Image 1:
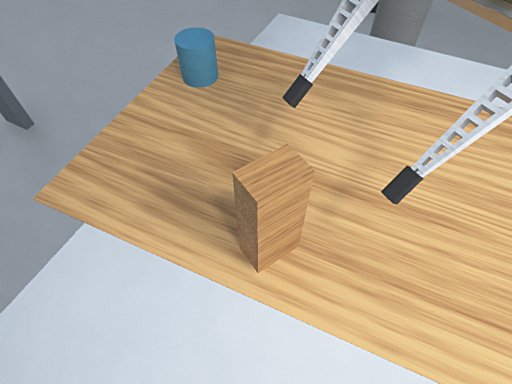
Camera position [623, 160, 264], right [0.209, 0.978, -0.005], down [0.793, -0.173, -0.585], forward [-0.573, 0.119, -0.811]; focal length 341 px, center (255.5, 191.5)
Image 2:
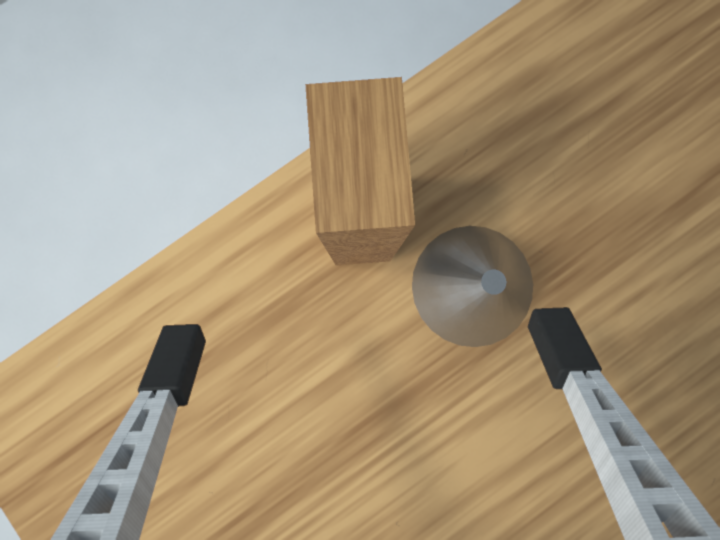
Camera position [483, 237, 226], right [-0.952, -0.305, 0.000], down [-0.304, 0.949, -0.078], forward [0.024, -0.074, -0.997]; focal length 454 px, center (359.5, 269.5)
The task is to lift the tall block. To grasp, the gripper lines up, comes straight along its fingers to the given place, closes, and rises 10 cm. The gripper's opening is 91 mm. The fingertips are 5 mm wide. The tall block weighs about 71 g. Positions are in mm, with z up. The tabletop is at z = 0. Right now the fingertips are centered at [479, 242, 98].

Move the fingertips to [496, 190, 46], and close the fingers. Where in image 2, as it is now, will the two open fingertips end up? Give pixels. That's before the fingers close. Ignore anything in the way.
[250, 189] and [476, 179]

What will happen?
It's held firmly, and lifts cleanly.

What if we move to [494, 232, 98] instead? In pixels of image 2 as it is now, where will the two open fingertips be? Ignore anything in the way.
[165, 284] and [487, 269]

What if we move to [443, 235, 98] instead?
[335, 347] and [661, 333]

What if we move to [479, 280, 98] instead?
[157, 467] and [490, 451]

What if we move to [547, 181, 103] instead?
[44, 51] and [366, 37]
